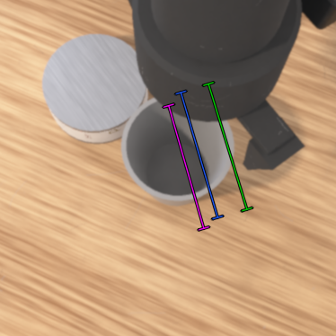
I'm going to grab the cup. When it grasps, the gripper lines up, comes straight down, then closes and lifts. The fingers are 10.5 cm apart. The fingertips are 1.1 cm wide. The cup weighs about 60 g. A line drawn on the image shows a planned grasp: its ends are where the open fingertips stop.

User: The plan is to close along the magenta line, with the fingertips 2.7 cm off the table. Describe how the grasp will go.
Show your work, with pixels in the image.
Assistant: Open fingertips: [168, 105] and [203, 228]
Way in: clear.
The fingers overlap it by 5.1 cm from their tips.
Width at the pads: 7.7 cm
Once gripped, the pads press on it head-on.
Weight: about 60 g
Center of mass: [176, 161], 0.7 cm horizontally from the middle of where it's gripped
The pads can hold that.
Answer: It's held firmly, and lifts cleanly.
